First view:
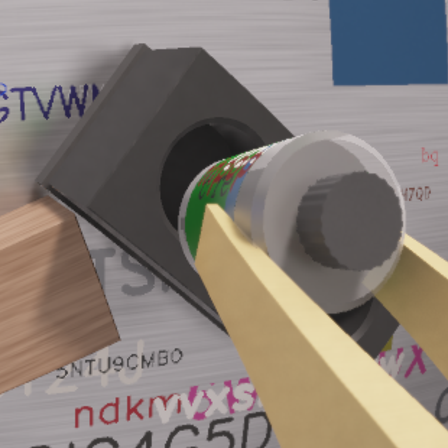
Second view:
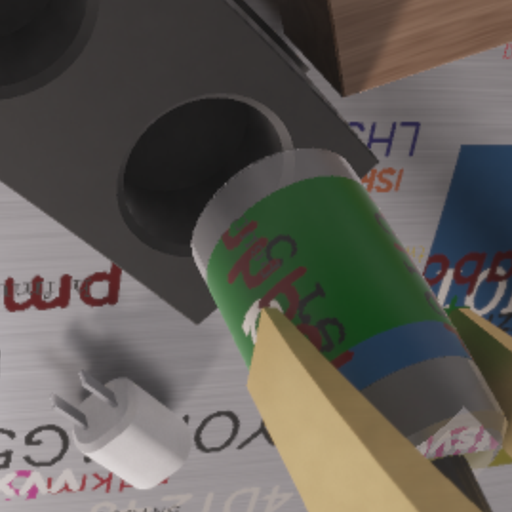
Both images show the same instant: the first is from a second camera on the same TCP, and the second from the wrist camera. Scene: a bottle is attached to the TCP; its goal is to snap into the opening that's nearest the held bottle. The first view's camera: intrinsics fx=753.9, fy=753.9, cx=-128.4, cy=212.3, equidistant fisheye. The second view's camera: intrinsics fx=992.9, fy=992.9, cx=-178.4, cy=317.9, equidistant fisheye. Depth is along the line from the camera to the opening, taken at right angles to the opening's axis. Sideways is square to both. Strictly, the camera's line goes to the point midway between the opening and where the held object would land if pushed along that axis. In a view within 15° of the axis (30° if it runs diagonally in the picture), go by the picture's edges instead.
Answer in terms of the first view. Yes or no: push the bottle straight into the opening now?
No. Tilt the bottle's rear end 8.1° down in the image and 12.6° away from the camera, pivoting on its leading end. Move the bottle 8.3 mm up in the image and 1.9 mm away from the camera. Then guide it straight in.
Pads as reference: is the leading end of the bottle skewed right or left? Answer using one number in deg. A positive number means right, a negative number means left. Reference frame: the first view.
9.0
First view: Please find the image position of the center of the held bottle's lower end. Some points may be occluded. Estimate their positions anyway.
(238, 224)
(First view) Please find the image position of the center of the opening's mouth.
(217, 185)
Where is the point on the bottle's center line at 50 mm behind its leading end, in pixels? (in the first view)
(310, 222)
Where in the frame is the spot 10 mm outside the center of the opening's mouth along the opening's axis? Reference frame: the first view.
(232, 190)
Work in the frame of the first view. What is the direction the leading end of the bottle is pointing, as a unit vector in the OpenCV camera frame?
[0.16, 0.02, 0.99]
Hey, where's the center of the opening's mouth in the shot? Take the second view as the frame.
(207, 179)
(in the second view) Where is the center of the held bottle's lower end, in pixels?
(271, 211)
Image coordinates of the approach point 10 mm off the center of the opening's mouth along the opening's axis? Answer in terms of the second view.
(222, 204)
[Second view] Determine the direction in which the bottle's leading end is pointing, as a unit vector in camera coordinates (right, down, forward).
[-0.16, -0.77, 0.62]
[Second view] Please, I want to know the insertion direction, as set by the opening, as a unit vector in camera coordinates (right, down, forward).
[0.01, -0.63, 0.78]
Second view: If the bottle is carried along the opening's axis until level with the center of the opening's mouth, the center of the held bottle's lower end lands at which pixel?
(233, 151)
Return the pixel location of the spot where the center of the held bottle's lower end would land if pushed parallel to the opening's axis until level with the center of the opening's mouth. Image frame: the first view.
(203, 209)
